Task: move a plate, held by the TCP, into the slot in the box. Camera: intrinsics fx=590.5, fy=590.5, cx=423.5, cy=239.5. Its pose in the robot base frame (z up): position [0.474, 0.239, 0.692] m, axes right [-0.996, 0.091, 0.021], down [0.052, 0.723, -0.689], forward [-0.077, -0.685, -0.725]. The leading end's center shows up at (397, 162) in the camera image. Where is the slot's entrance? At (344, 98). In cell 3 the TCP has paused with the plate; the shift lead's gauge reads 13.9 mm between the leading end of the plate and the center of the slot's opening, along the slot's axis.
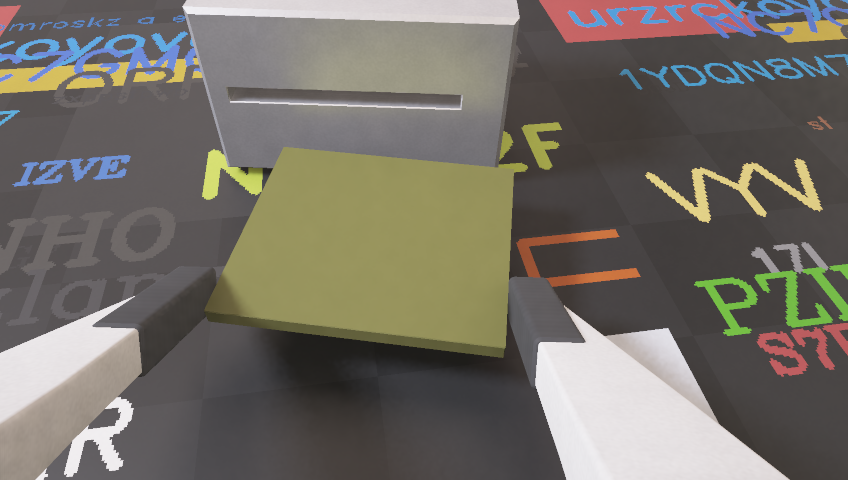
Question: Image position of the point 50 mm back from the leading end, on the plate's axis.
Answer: (363, 291)
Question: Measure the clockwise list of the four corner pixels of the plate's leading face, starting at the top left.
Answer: (284, 146), (514, 168), (512, 179), (286, 157)
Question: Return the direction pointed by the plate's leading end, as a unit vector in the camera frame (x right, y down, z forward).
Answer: [0.13, -0.72, 0.69]
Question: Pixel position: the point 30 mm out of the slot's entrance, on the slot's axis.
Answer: (331, 161)
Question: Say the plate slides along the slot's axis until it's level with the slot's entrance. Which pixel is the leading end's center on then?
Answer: (399, 135)
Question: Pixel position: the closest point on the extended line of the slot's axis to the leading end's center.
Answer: (338, 125)
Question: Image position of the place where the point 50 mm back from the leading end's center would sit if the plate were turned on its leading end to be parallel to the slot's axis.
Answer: (384, 292)
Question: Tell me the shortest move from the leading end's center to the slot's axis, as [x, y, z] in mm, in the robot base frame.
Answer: [16.5, -2.0, 12.9]
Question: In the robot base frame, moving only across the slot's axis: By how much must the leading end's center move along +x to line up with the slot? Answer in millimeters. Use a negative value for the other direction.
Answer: +16
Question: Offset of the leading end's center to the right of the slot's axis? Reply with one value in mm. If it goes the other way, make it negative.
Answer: +19
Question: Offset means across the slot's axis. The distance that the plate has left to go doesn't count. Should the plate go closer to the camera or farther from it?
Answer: Closer
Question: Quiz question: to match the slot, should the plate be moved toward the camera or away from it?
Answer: Toward it
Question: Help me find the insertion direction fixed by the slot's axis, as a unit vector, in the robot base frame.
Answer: [-0.12, -0.99, 0.00]
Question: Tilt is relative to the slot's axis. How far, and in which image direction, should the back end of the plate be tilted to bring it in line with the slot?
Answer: 6.0° to the right
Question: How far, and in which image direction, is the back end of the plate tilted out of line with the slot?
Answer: 6.0° to the left
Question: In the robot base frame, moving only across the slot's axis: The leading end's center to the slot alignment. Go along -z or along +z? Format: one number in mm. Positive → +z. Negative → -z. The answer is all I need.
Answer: +13
